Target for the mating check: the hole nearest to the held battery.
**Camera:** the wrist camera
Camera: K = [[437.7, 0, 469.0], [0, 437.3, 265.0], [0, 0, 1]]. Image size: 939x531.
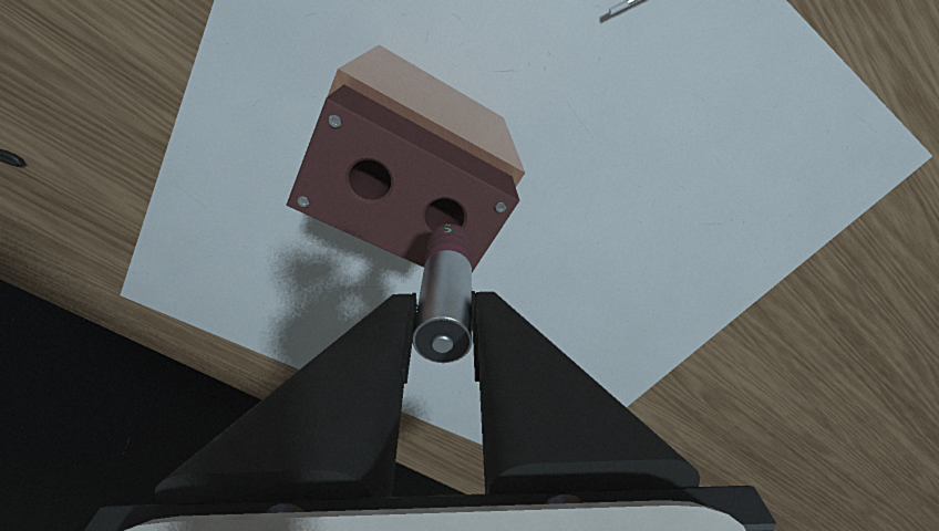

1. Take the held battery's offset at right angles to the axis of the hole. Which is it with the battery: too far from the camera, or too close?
Too close to the camera, 4.0 mm.
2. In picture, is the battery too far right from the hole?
Yes
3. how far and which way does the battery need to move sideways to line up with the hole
2.4 mm left
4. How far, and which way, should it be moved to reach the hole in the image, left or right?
2.4 mm left
